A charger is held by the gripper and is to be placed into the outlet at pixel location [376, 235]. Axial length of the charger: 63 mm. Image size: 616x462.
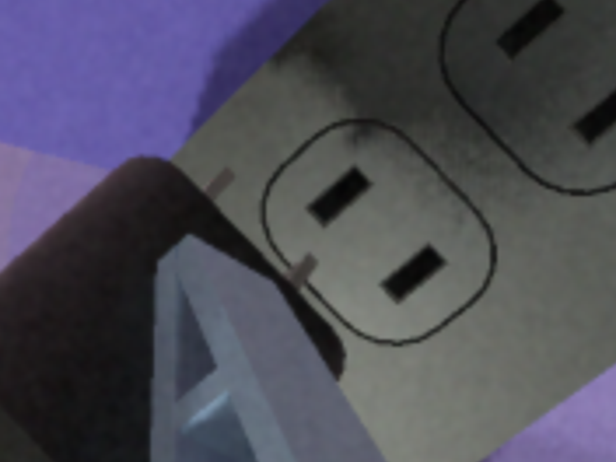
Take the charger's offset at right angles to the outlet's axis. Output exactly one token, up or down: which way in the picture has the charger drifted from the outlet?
up

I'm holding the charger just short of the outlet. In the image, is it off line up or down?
up

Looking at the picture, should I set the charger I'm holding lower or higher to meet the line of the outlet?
lower

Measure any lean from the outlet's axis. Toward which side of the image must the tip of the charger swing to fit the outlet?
Left

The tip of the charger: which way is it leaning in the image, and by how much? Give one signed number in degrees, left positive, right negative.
-4°

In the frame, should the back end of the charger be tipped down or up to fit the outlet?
up

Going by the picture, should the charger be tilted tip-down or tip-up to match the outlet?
tip-down

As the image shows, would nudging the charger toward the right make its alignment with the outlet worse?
No

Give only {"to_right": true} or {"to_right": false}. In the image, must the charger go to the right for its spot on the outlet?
{"to_right": true}

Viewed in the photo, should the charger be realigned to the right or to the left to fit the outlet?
Right
